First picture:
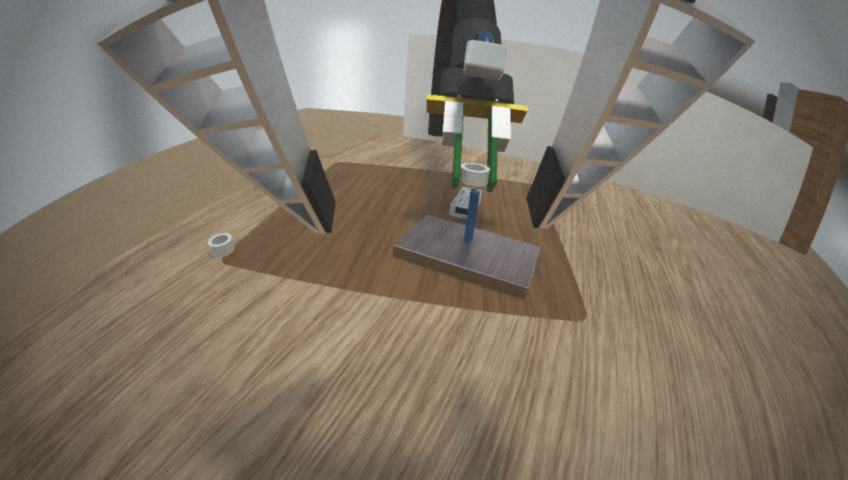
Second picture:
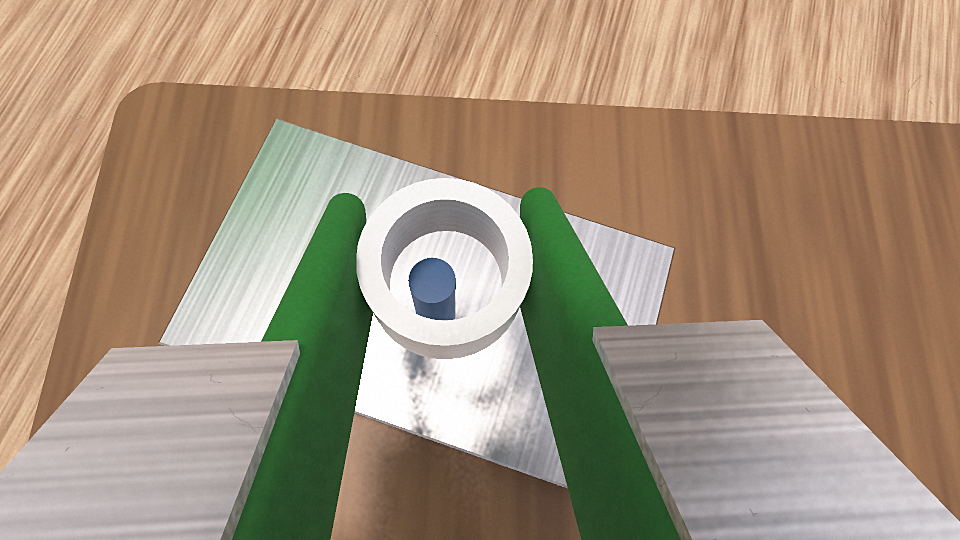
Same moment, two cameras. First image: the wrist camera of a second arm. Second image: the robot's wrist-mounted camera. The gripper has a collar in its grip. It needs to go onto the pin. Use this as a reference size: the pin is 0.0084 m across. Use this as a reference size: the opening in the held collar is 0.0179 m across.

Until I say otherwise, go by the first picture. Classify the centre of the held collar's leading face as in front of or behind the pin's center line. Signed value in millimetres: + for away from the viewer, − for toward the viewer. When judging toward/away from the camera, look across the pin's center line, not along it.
2.8
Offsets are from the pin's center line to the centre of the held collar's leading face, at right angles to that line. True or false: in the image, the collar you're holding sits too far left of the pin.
True
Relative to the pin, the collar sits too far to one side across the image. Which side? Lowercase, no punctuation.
left
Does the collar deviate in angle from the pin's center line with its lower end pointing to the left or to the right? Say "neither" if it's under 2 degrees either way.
neither
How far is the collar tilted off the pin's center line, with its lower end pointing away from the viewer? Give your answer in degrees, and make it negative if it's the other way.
0
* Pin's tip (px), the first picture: (475, 192)
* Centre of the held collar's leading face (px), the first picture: (473, 181)
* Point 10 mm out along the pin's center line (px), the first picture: (476, 181)
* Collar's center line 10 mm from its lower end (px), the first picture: (474, 170)
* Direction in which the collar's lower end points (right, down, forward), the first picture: [-0.07, 0.86, 0.51]
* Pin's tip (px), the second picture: (432, 280)
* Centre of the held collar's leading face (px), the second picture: (446, 282)
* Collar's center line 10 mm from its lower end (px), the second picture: (445, 263)
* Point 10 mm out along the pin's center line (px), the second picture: (429, 261)
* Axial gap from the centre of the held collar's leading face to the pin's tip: 8.5 mm
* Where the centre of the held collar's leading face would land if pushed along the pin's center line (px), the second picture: (446, 296)
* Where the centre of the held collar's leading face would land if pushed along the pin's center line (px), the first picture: (472, 190)
